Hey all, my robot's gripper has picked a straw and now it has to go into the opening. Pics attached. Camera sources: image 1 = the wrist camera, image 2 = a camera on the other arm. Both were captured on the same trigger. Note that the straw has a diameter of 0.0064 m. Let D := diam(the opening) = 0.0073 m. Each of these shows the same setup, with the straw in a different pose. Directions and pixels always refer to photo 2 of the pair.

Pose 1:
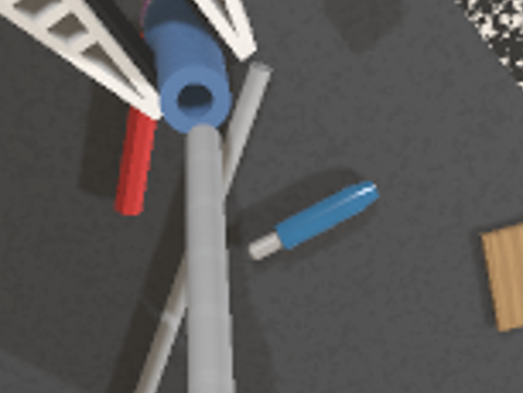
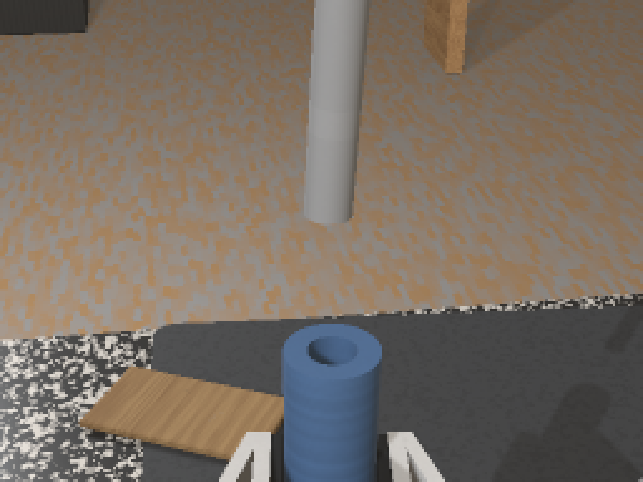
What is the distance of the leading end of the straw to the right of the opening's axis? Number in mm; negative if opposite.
-1

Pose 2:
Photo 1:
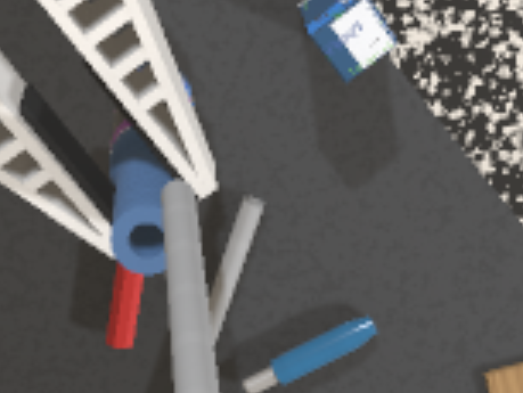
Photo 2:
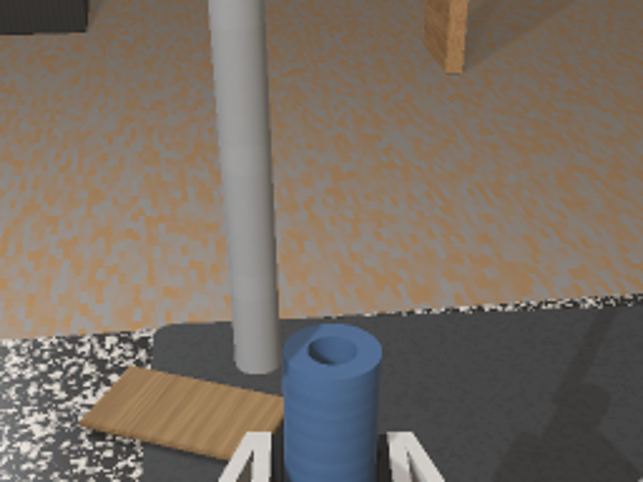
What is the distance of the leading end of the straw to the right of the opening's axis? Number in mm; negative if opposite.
-10

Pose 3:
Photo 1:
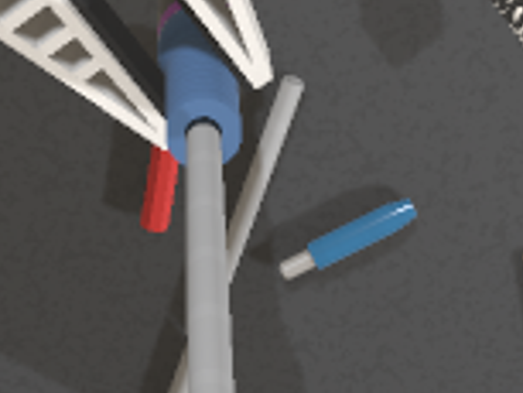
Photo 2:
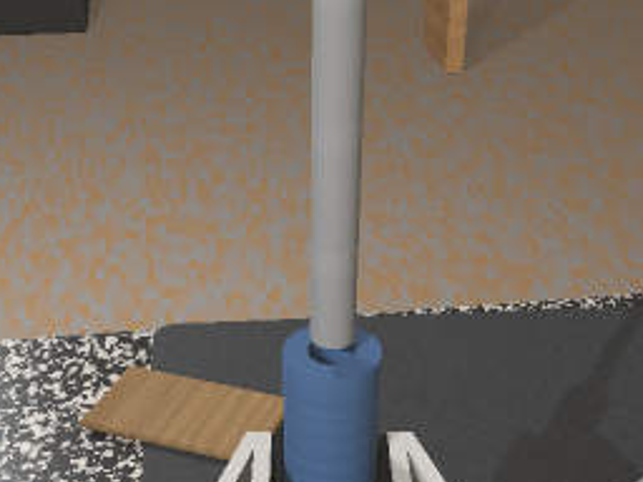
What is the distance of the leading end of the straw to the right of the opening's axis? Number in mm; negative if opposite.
0

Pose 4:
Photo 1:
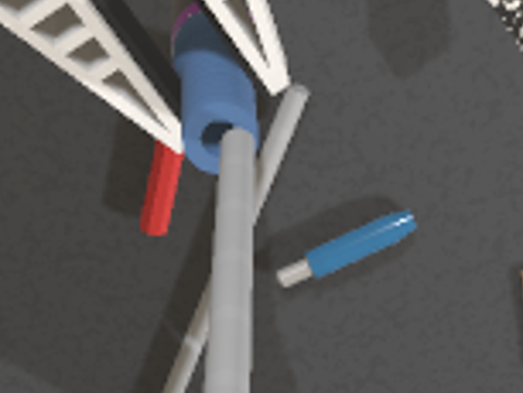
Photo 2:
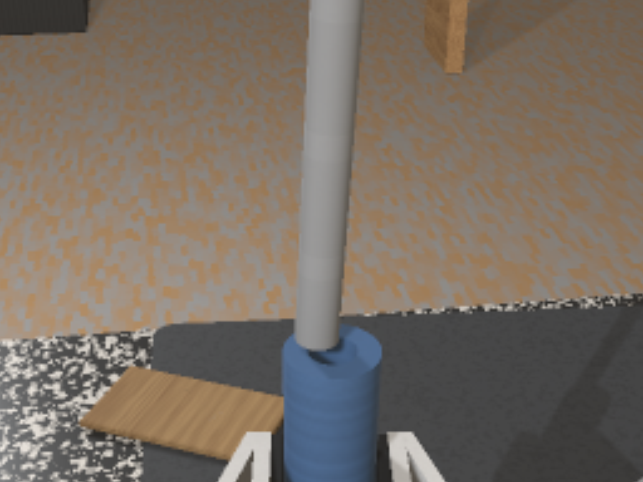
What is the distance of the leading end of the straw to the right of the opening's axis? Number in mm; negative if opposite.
-2
